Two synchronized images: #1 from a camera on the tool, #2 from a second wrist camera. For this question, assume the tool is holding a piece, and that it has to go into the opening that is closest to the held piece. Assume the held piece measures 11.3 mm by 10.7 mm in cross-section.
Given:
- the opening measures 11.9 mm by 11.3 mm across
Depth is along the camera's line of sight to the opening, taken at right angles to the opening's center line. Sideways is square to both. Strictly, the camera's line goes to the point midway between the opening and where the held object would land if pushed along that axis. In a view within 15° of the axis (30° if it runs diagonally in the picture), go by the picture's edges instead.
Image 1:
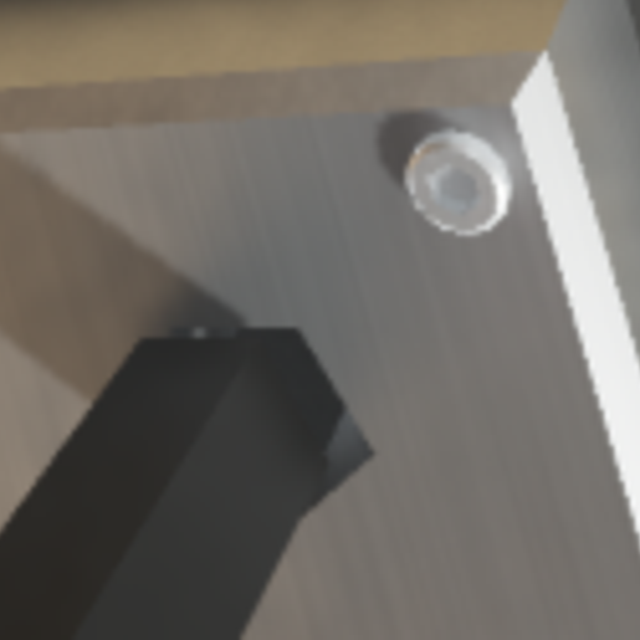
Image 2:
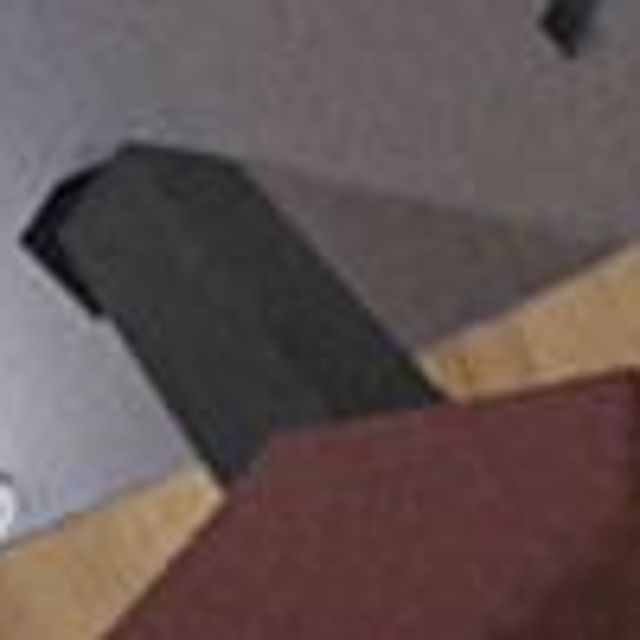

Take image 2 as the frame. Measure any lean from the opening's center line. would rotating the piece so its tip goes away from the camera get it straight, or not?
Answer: yes
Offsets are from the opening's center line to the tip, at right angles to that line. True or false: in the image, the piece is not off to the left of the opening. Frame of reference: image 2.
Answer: True
